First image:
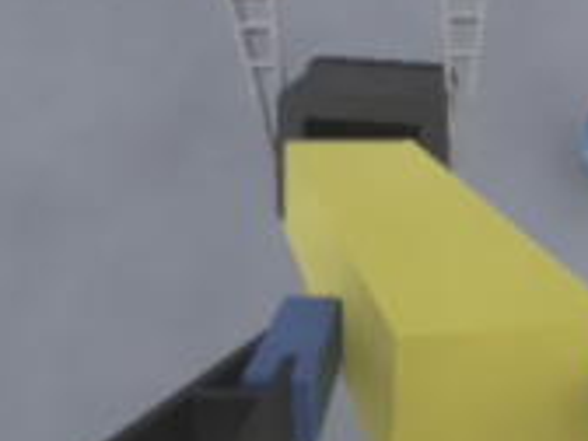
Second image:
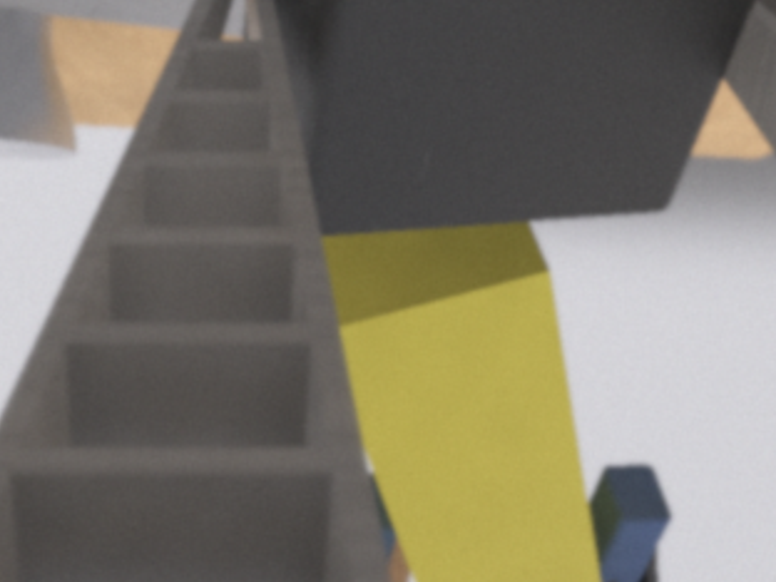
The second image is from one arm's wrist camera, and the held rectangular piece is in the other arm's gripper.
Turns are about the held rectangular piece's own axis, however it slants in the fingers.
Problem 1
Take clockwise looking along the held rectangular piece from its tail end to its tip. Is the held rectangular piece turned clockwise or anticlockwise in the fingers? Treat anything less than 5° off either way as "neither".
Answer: neither
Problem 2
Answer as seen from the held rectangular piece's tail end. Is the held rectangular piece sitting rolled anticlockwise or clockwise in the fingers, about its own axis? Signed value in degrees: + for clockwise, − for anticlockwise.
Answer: 3
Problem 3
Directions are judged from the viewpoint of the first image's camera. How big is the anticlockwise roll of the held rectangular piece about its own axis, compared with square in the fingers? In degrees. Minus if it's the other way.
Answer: -3
